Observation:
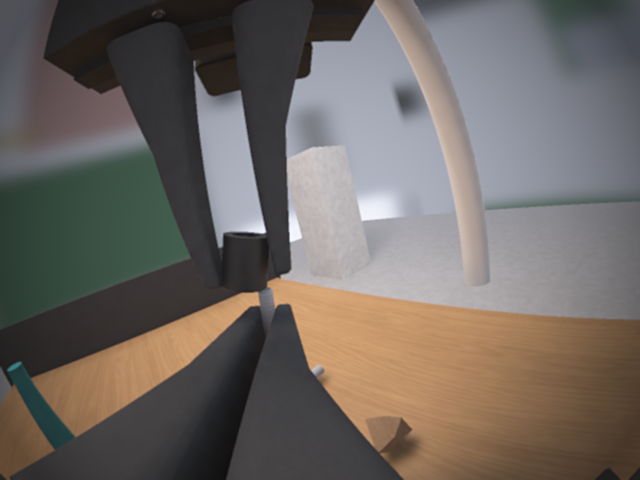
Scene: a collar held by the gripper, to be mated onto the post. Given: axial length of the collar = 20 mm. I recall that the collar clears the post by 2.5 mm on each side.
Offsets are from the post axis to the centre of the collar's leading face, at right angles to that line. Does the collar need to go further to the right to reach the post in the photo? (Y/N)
Y

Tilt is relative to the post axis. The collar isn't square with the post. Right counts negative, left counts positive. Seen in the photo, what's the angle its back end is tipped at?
-10°

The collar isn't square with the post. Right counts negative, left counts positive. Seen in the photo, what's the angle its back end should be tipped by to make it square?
10°

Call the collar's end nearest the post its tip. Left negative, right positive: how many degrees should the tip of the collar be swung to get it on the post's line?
10°
